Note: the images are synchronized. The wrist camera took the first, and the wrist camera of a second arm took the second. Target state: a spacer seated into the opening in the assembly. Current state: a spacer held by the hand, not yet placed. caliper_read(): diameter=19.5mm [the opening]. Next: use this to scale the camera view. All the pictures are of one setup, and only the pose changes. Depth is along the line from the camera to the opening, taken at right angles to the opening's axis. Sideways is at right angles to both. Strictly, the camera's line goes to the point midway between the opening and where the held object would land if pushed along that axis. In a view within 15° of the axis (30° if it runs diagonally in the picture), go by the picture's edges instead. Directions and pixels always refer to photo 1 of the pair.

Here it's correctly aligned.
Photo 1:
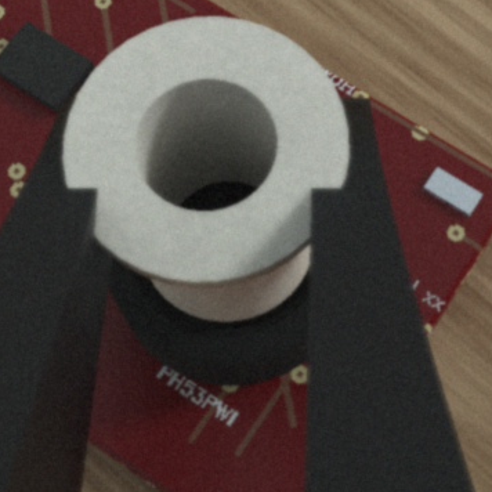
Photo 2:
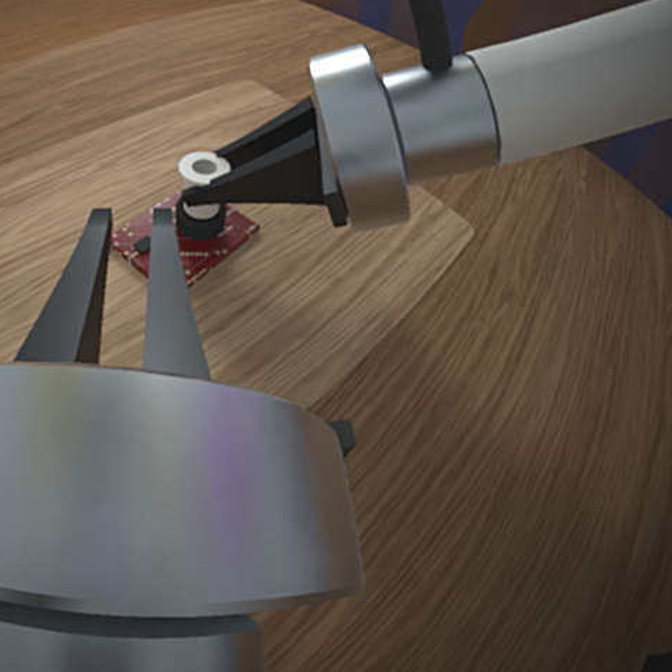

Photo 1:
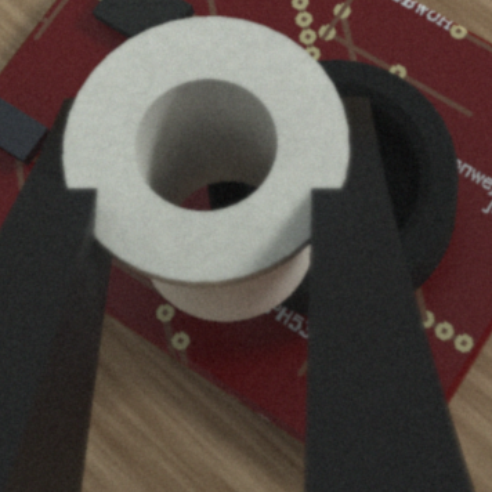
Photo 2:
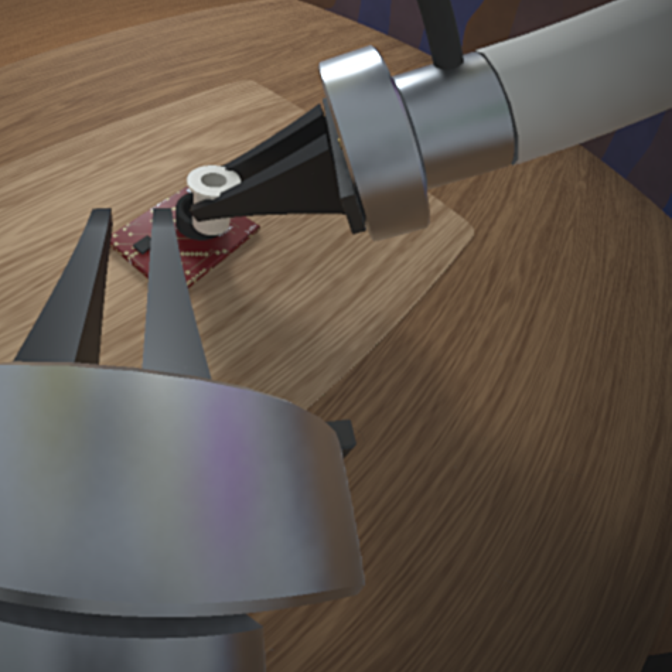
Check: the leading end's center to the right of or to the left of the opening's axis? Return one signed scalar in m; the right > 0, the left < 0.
-0.0130
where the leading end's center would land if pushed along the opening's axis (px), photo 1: (229, 238)
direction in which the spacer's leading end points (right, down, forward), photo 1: [0.00, 0.37, 0.93]

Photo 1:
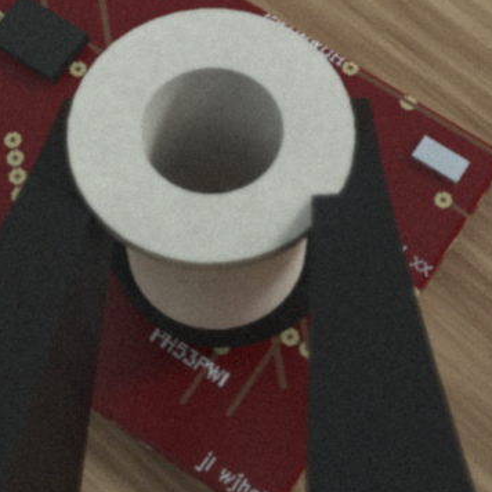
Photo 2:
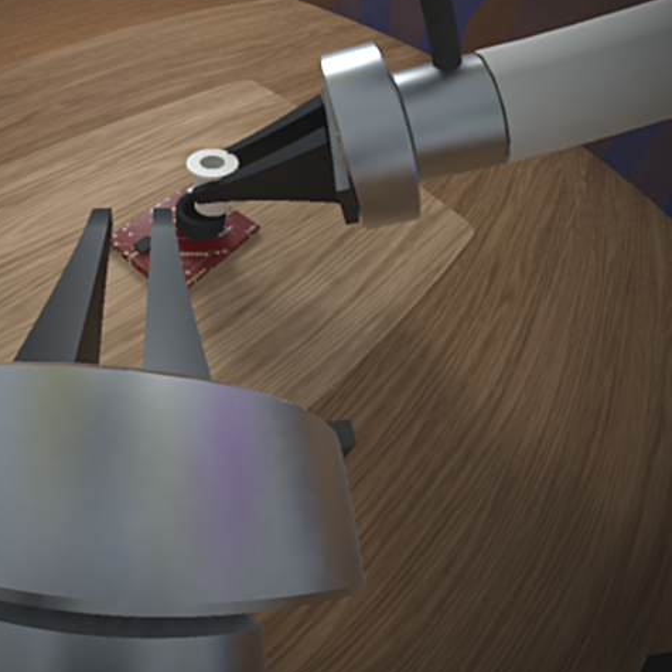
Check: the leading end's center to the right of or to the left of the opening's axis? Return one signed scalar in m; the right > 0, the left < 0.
-0.0014
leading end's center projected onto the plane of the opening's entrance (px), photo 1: (219, 253)
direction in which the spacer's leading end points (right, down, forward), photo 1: [-0.06, 0.45, 0.89]

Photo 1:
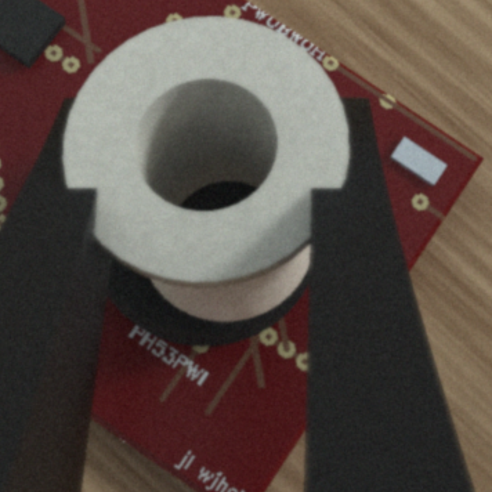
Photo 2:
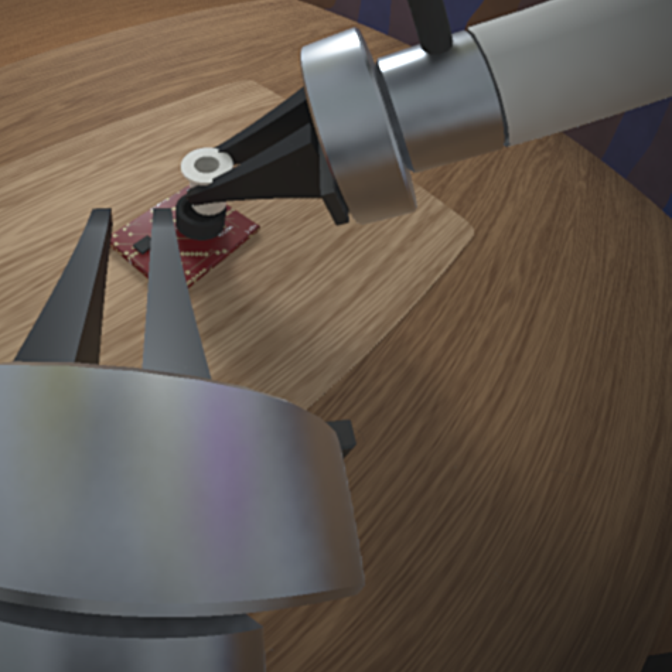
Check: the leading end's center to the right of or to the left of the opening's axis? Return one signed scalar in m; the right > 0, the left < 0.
0.0022
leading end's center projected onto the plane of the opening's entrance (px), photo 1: (226, 242)
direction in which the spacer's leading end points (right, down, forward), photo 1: [0.00, 0.37, 0.93]

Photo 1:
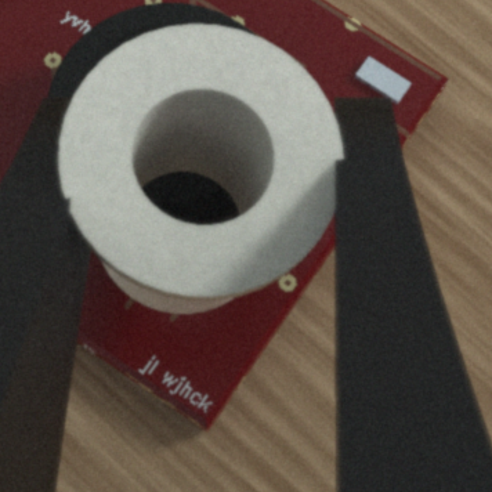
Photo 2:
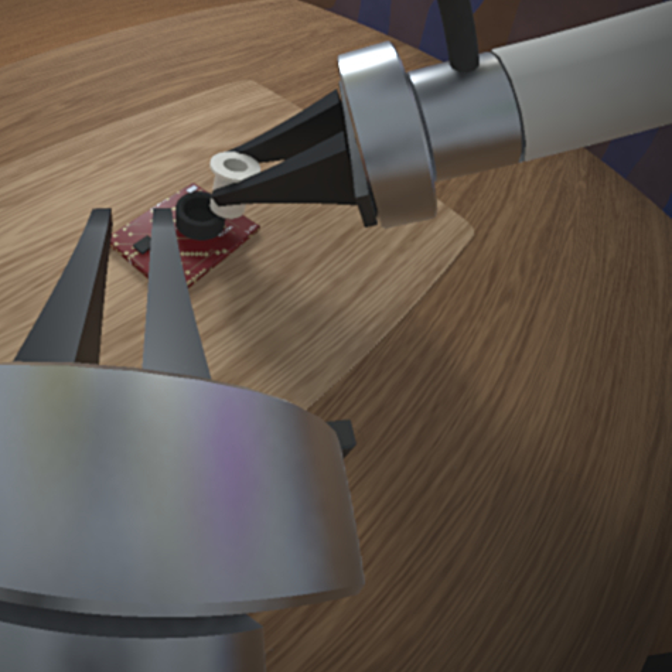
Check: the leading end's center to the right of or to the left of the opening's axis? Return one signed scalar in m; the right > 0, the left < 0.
0.0003
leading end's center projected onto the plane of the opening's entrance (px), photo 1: (183, 231)
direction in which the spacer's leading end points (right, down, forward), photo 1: [-0.17, 0.29, 0.94]

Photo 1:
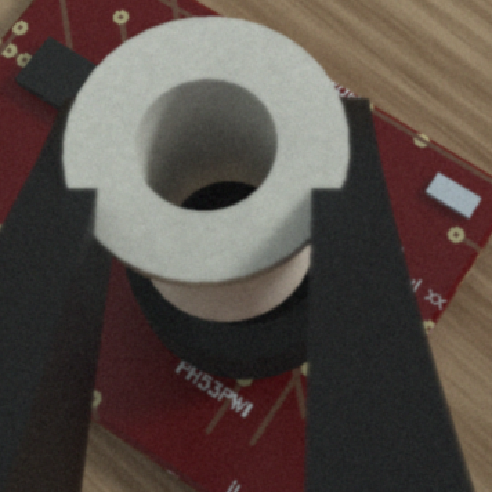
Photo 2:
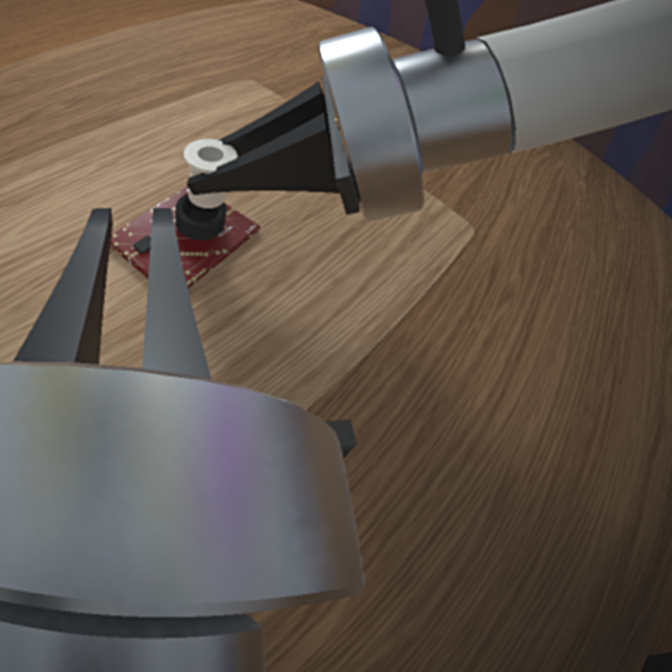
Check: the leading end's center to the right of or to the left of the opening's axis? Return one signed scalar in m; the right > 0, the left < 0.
-0.0015
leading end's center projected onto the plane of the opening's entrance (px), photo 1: (233, 262)
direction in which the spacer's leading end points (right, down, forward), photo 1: [0.00, 0.37, 0.93]
